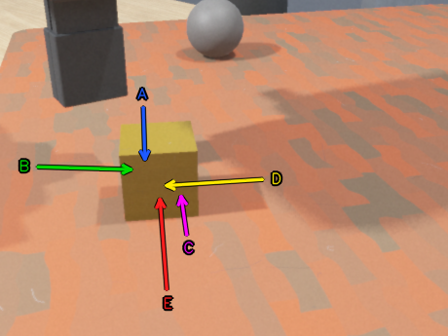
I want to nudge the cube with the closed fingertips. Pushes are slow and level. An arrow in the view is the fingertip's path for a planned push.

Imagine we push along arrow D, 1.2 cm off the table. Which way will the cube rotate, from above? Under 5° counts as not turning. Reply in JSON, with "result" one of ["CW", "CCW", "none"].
{"result": "CW"}
